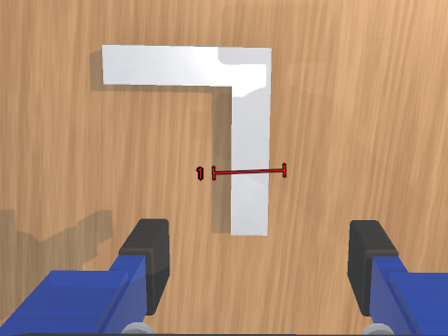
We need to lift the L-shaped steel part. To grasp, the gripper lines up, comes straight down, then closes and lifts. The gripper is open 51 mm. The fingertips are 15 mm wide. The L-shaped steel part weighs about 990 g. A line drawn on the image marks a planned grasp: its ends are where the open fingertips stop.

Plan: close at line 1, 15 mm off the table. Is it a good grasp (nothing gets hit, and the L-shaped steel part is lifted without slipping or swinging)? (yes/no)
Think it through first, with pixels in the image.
Open fingertips: [213, 173] and [284, 170]
Way in: clear.
The fingers overlap it by 6 mm from their tips.
Width at the pads: 27 mm
Once gripped, the pads press on it head-on.
Weight: about 990 g
Center of mass: [220, 111], 49 mm horizontally from the middle of where it's gripped
That's more twist than the pads can resist.
Answer: no
